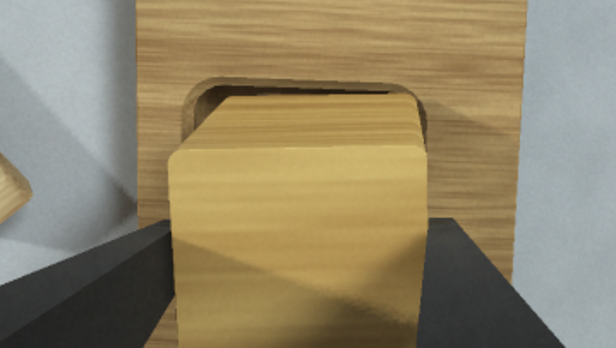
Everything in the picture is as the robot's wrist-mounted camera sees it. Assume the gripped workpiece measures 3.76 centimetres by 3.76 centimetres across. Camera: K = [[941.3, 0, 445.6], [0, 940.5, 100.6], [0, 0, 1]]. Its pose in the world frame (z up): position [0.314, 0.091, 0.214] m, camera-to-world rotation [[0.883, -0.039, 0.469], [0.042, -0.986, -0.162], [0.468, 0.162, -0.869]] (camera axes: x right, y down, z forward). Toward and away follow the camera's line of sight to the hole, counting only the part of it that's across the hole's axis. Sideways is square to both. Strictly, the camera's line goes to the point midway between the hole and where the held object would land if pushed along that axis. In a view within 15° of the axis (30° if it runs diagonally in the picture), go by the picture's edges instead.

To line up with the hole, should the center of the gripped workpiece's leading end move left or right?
left
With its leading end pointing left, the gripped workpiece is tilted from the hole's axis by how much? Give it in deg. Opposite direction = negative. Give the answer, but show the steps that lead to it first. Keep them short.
Leading end at x=322, y=188
30 mm back along its center line: x=310, y=237
If it were straight, that would be at x=303, y=235
The difference has a component of 7.2 px right
At about 6.07 px/mm, that's 7.2 / 6.07 = 1.2 mm
Its tail end leans asin(1.2 / 30) = 2° that way, so its leading end points left
Answer: 2
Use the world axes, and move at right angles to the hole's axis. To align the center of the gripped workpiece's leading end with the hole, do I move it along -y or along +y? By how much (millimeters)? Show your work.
Move right ≈ -2.6 mm, along [0.83, -0.37, 0.41]
Move farther from the camera ≈ 5.7 mm, along [-0.33, -0.93, -0.16]
y: -2.6 × -0.37 + 5.7 × -0.93 = -4.3 mm
Answer: 4.3 mm -y
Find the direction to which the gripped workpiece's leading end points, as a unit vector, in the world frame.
[0.41, 0.01, -0.91]
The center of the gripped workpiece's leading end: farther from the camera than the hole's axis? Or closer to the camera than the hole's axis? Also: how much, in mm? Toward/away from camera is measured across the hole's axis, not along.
5.7 mm closer
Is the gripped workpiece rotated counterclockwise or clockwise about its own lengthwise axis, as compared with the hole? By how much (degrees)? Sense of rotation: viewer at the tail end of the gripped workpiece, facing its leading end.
3 degrees counterclockwise
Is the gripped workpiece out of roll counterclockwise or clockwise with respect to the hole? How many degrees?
3 degrees counterclockwise
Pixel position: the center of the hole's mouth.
x=303, y=199
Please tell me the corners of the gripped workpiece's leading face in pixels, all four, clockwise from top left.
x=221, y=96, x=416, y=93, x=418, y=277, x=229, y=282
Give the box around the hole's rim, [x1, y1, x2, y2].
[191, 85, 418, 307]
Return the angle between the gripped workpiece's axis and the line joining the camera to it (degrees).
16
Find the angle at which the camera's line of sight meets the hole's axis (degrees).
17
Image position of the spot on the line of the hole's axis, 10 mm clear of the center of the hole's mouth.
x=296, y=212
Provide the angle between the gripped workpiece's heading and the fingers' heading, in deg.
4
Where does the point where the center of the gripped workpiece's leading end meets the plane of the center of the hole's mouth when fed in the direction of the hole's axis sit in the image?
x=326, y=179
